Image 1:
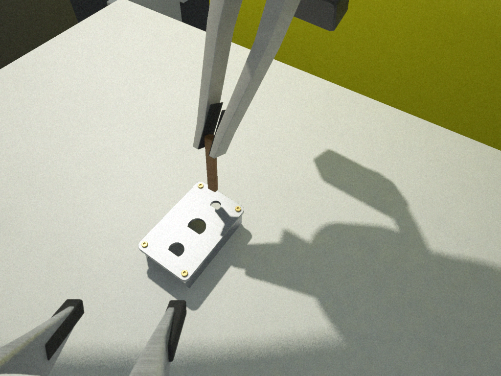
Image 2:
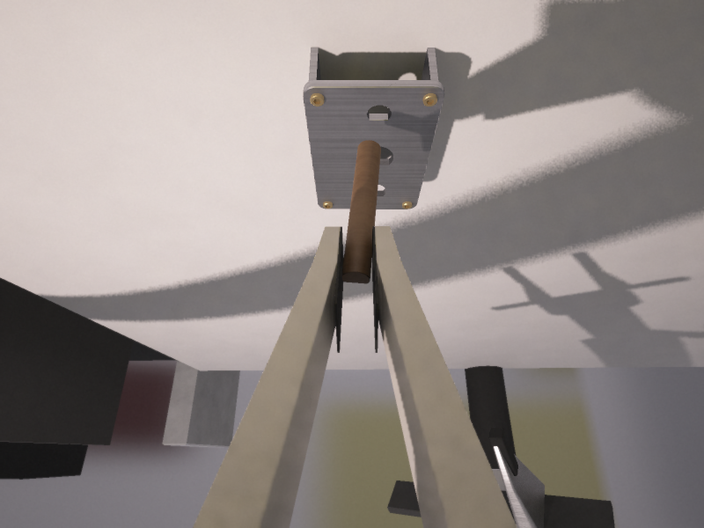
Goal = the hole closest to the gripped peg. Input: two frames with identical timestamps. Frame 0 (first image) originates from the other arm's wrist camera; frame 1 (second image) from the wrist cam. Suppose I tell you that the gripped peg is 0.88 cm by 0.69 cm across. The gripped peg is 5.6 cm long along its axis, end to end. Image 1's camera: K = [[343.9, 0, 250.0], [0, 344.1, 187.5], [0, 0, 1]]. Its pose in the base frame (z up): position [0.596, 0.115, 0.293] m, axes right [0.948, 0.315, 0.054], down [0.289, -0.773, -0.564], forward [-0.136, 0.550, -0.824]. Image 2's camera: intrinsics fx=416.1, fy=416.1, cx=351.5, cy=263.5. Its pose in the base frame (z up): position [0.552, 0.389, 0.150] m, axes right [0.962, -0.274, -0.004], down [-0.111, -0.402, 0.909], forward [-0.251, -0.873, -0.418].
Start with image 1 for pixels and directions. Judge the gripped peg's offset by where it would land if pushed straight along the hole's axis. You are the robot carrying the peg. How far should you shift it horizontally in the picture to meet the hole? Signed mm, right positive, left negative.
+1.5 mm

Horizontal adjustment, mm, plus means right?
1.5 mm

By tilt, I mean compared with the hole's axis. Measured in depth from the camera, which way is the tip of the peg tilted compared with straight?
Toward the camera

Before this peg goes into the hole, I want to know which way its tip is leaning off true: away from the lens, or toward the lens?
Toward the lens

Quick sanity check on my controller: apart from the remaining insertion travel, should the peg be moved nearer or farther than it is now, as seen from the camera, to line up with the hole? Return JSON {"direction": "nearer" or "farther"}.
{"direction": "nearer"}

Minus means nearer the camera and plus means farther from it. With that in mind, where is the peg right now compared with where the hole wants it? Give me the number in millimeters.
+4.8 mm
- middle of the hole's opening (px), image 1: (215, 205)
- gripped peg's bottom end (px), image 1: (212, 188)
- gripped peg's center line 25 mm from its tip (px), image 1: (211, 168)
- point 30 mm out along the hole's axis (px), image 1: (214, 186)
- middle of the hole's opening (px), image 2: (379, 114)
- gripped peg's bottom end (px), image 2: (369, 148)
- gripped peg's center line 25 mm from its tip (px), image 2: (364, 200)
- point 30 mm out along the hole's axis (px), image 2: (381, 176)
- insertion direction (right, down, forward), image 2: [0.00, -0.91, 0.42]
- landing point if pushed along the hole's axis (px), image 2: (368, 109)
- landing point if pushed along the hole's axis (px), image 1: (213, 200)

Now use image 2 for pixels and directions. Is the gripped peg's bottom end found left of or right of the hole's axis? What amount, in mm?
4.1 mm left
